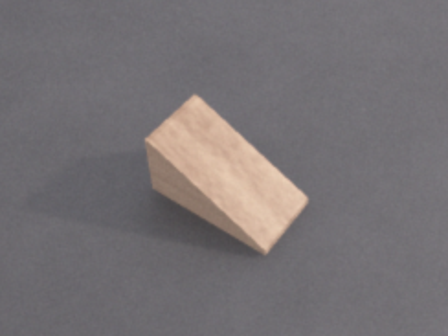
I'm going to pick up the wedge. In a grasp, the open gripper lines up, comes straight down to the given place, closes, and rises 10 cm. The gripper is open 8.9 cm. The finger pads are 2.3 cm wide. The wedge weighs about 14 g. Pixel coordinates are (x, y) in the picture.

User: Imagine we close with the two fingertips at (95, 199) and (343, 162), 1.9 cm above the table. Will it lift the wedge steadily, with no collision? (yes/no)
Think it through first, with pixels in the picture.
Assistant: Way in: clear.
The fingers overlap it by 0.6 cm from their tips.
They meet a corner or a slope.
That's too steep for friction to hold.
Answer: no
